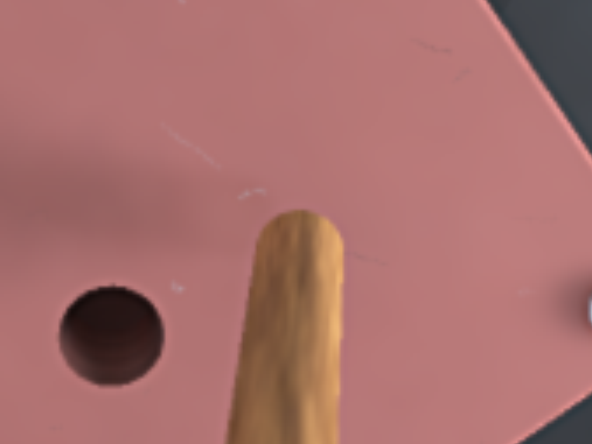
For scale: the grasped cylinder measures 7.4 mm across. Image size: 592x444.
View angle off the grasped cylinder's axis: 18°

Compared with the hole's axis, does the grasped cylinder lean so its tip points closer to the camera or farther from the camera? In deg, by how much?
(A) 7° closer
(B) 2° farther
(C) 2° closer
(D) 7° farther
C

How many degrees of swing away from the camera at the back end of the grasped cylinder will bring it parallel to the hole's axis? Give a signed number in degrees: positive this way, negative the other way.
-2
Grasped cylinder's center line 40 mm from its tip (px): (282, 435)
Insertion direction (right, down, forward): [-0.10, -0.25, 0.96]
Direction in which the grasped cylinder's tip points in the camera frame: [0.02, -0.31, 0.95]

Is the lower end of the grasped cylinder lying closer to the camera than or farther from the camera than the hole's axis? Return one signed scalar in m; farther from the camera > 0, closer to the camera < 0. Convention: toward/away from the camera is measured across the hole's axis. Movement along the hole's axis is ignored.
-0.0069

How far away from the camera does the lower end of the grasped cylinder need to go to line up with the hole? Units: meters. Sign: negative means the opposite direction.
0.0069
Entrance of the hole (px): (111, 336)
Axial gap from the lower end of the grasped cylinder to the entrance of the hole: 0.0075 m
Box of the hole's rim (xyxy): [58, 285, 164, 386]

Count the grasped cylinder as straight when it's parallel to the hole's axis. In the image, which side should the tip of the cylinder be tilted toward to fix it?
Left

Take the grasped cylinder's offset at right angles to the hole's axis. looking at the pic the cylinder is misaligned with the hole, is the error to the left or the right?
to the right

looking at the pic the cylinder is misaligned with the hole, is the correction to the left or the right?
to the left
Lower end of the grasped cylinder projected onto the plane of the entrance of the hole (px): (292, 229)
